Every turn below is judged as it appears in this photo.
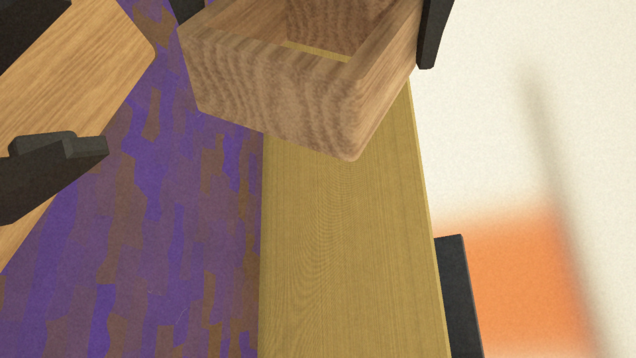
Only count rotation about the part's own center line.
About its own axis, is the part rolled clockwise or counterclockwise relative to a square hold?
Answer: clockwise
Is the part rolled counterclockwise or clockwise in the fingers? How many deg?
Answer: clockwise, 28°
